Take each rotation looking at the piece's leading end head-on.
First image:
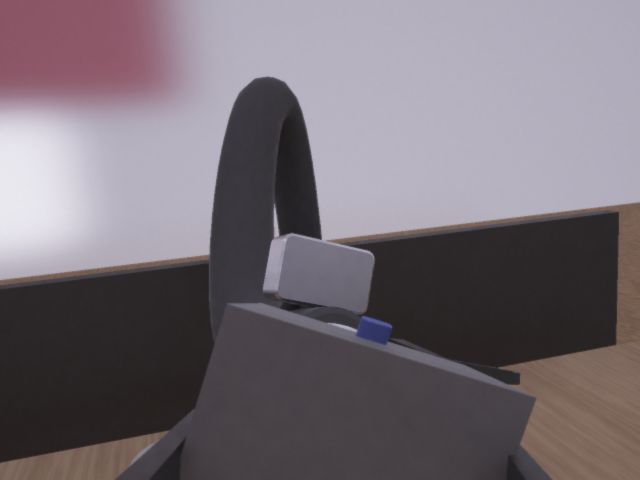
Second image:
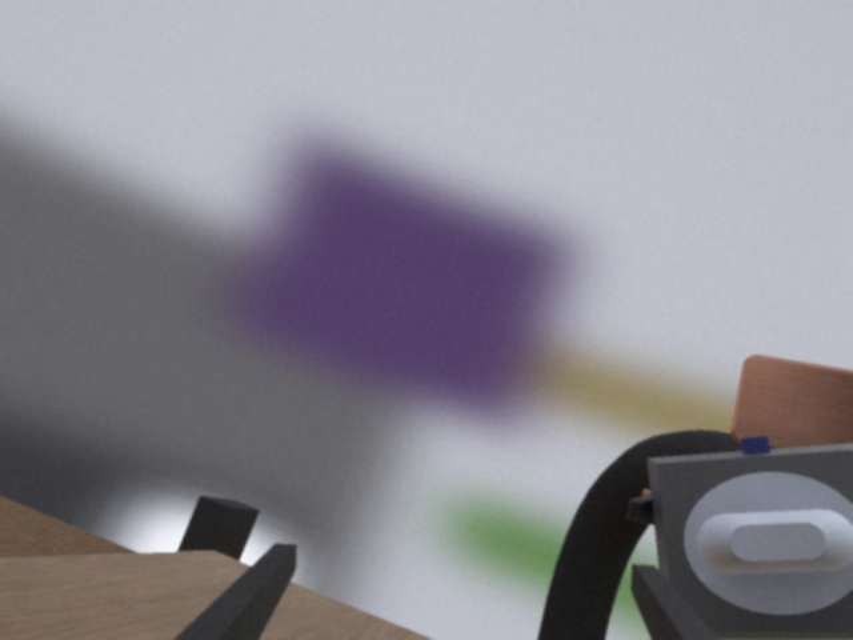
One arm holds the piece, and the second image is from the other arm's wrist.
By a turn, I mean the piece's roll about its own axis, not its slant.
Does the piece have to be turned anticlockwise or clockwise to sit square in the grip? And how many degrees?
clockwise, 15°

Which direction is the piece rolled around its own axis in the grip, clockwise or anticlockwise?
anticlockwise
